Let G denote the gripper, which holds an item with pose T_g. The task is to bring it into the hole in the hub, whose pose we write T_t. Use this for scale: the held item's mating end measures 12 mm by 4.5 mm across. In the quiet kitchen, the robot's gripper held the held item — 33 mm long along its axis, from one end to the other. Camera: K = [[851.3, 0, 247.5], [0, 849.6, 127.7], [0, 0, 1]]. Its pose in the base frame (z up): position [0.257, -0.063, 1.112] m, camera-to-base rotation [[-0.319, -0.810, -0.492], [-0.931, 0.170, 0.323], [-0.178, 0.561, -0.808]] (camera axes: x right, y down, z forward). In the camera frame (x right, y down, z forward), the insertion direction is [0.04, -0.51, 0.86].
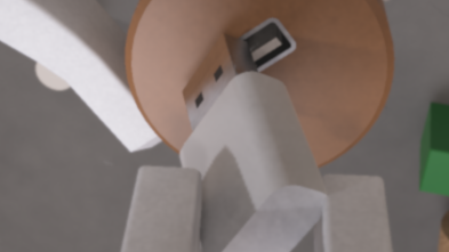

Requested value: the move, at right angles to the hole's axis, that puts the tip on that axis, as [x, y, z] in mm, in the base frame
[-0.3, -5.2, -0.8]

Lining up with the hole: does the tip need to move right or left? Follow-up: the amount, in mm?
right, 4.8 mm

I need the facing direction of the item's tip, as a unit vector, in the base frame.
[0.27, 0.32, -0.91]

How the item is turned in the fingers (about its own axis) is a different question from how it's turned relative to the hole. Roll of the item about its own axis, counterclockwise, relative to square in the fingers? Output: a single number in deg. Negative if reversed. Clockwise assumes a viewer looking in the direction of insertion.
-32

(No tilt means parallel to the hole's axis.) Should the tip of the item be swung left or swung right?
It should be swung right.

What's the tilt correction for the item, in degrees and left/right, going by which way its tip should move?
17° right

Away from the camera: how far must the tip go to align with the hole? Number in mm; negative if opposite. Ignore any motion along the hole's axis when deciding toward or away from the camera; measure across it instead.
-2.1

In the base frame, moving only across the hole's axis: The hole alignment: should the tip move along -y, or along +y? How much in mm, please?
-y, 5.2 mm

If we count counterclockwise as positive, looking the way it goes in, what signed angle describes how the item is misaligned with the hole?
22°

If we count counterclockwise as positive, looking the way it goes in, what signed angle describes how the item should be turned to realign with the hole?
-22°

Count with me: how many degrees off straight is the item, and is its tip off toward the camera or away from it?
11 degrees, toward the camera.

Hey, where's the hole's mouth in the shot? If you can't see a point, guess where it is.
(248, 55)

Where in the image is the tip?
(214, 66)

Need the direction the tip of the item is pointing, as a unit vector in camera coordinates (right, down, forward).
[-0.22, -0.67, 0.70]

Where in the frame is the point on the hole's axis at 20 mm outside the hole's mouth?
(241, 124)

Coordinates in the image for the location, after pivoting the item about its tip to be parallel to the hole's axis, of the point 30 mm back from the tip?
(194, 181)

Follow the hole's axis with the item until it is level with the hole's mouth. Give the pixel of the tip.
(214, 63)
